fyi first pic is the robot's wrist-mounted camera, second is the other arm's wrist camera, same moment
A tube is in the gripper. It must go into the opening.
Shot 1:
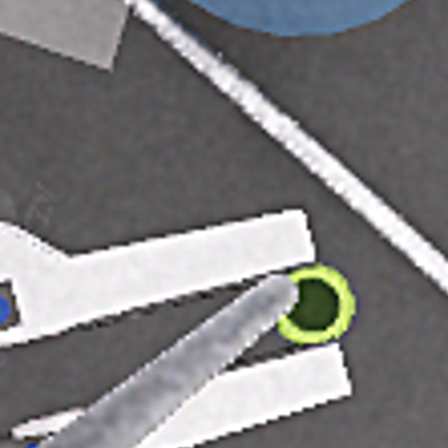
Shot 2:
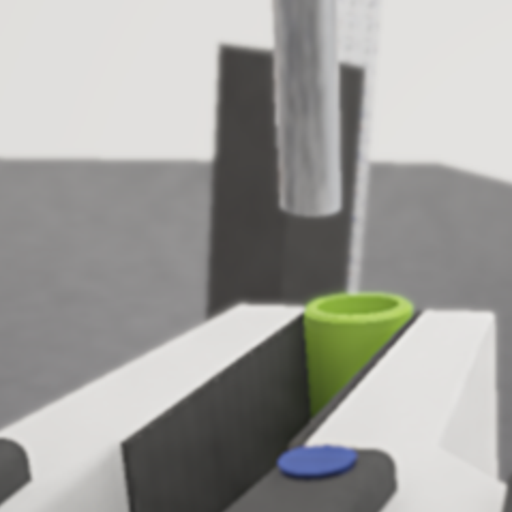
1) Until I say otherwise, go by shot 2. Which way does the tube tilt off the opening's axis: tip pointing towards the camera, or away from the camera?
Away
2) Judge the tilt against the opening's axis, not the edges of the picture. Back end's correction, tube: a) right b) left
b
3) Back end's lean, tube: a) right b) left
a
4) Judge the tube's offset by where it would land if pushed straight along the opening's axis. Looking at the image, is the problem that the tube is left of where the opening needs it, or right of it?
It's left of it.
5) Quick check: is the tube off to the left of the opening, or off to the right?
It's off to the left.
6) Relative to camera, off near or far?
Near
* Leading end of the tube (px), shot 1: (278, 293)
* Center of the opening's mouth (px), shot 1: (312, 305)
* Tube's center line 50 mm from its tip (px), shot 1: (204, 353)
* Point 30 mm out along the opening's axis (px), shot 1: (312, 304)
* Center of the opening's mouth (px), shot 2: (358, 304)
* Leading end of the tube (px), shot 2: (311, 205)
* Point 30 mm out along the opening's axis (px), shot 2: (341, 14)
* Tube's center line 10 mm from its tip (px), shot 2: (307, 107)
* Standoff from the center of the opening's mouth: 11 mm
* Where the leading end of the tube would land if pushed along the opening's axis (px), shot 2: (318, 314)
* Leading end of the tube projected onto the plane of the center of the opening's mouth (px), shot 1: (279, 294)
